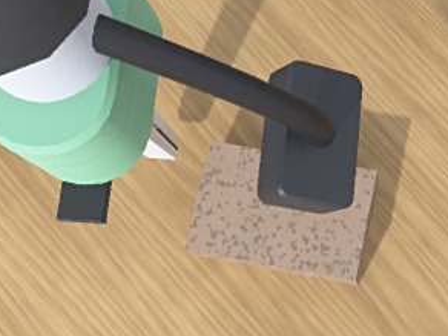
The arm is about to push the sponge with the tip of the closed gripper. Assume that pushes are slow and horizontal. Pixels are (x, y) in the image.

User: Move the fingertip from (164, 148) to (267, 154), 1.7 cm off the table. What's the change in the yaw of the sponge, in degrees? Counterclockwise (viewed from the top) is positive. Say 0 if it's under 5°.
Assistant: -22
